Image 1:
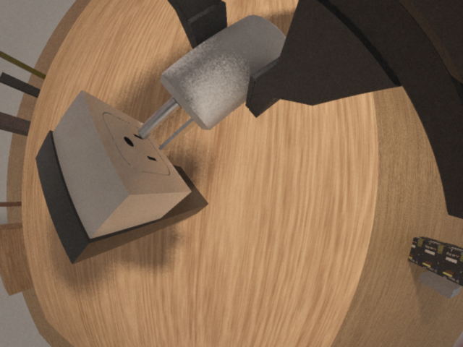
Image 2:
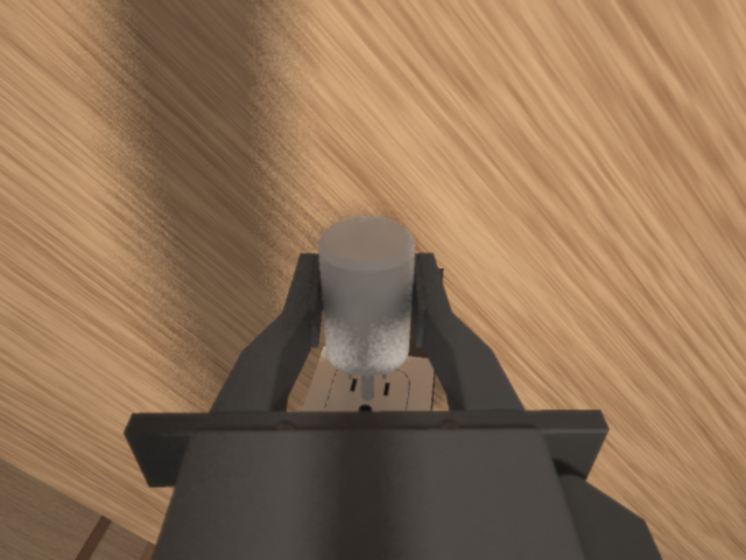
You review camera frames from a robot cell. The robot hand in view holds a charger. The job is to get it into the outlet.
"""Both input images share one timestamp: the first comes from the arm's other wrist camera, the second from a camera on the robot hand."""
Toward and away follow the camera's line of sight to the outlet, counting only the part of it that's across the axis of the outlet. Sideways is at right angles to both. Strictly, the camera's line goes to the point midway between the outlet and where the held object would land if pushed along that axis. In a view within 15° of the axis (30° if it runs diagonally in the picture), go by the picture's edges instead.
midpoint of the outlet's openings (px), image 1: (137, 144)
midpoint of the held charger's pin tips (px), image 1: (148, 137)
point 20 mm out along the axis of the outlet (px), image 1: (174, 109)
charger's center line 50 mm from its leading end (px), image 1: (244, 58)
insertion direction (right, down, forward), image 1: [-0.77, 0.64, 0.06]
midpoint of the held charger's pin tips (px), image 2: (367, 384)
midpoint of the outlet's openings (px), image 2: (367, 397)
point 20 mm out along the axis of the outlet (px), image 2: (367, 359)
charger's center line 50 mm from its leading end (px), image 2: (367, 275)
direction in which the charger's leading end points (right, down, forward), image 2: [0.00, 0.80, 0.60]
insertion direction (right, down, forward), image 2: [-0.01, 0.80, 0.59]
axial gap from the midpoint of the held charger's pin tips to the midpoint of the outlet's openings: 4.7 mm
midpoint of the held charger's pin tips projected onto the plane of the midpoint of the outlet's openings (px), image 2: (367, 392)
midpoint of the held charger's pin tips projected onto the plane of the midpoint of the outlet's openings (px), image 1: (140, 145)
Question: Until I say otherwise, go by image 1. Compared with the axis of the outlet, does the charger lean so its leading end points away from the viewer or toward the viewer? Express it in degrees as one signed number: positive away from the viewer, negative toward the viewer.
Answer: 0
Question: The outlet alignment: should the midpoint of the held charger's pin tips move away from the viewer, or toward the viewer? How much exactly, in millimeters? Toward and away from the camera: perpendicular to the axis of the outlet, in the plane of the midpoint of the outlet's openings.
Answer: toward, 2.2 mm
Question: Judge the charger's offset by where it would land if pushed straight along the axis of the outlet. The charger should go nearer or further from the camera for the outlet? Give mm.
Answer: Nearer, 2.2 mm.
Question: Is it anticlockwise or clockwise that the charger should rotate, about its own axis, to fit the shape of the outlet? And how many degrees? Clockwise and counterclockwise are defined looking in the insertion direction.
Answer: clockwise, 10 degrees
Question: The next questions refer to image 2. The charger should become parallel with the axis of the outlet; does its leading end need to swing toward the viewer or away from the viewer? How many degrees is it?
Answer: 0 degrees
